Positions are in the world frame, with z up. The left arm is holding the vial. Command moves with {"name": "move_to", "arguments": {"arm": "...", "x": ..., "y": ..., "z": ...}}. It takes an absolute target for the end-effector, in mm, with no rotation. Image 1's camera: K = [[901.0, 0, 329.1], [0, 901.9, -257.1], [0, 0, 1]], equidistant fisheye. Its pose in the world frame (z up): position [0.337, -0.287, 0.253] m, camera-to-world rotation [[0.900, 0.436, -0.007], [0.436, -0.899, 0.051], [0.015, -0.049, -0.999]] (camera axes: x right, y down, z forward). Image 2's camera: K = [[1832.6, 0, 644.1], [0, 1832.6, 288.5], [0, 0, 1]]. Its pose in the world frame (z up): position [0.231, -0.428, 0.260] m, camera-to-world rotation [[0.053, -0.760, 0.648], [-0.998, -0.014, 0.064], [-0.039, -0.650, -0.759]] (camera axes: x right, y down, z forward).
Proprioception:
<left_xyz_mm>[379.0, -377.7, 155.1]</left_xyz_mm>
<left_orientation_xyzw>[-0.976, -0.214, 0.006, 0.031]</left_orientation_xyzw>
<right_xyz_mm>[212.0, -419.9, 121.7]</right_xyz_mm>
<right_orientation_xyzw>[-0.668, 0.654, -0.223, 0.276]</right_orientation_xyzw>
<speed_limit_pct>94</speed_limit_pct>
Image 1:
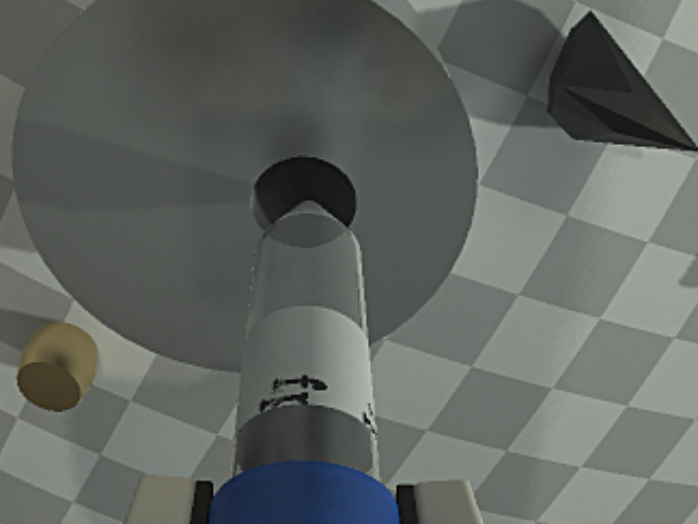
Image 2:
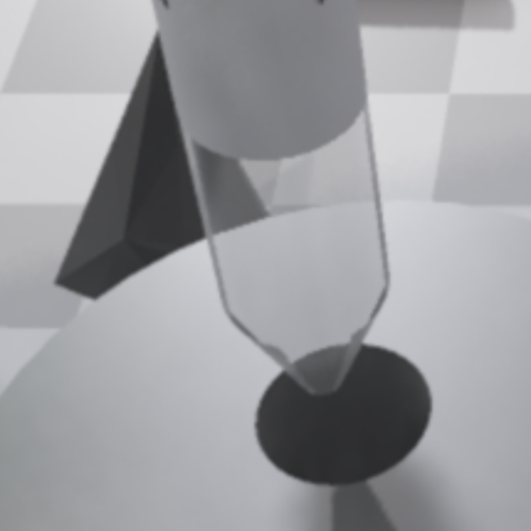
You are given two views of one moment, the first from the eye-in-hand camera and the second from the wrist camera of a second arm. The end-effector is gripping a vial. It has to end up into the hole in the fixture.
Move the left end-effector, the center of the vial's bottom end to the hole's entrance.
{"name": "move_to", "arguments": {"arm": "left", "x": 378.6, "y": -379.5, "z": 148.5}}
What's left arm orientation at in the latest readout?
[-0.976, -0.214, 0.006, 0.031]
